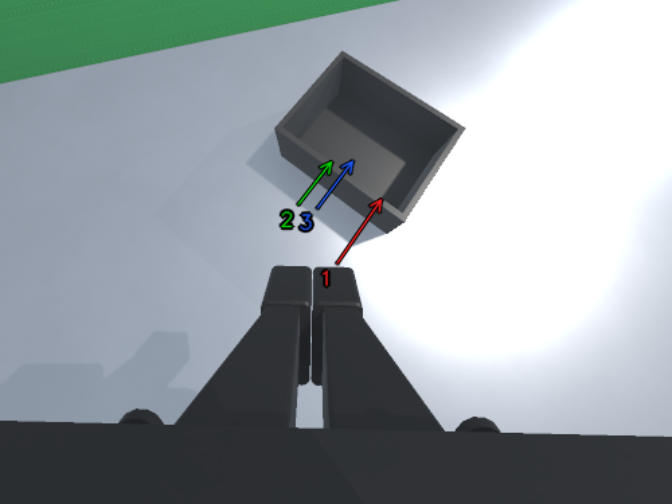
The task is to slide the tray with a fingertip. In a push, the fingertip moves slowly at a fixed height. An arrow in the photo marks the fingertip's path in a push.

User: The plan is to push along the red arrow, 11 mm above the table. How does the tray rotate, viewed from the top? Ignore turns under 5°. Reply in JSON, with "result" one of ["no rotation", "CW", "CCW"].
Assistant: {"result": "CCW"}
